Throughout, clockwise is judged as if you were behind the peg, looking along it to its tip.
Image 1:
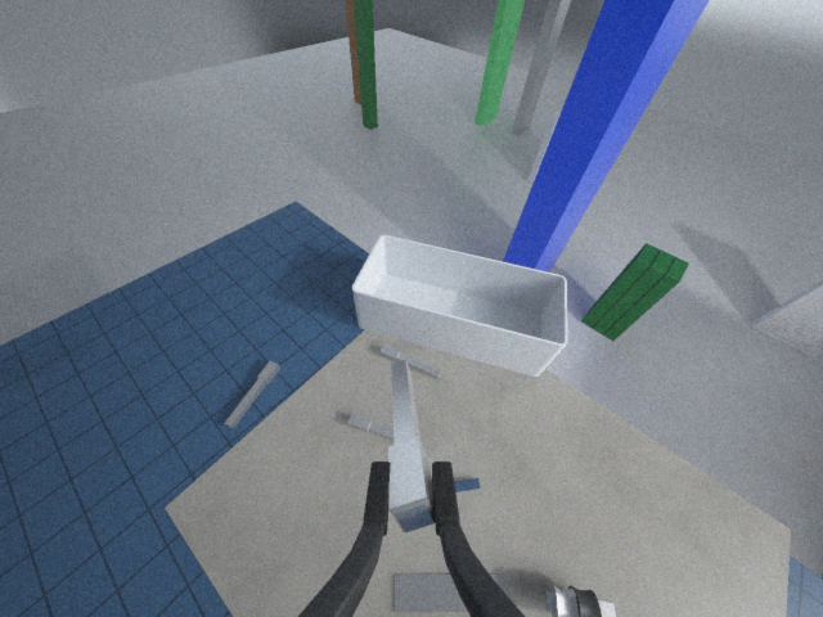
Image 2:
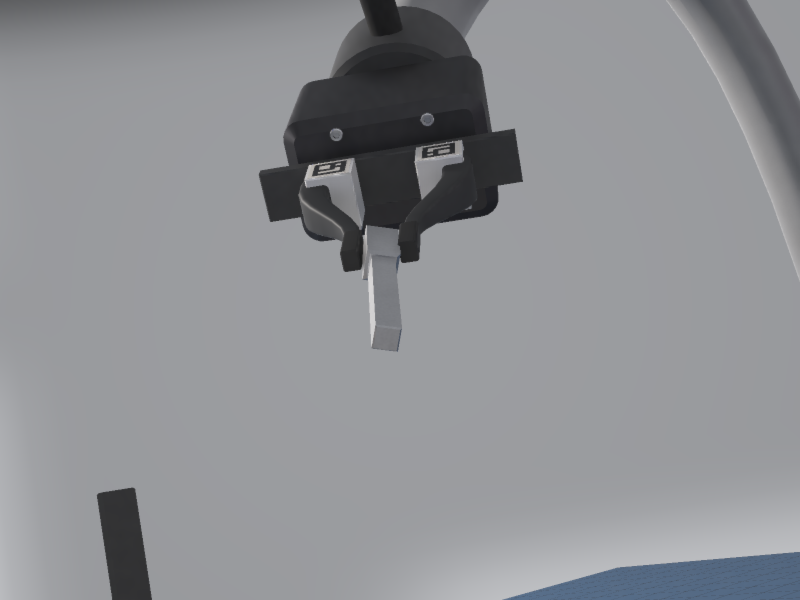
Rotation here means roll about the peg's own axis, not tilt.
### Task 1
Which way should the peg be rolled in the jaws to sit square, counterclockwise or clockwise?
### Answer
Clockwise
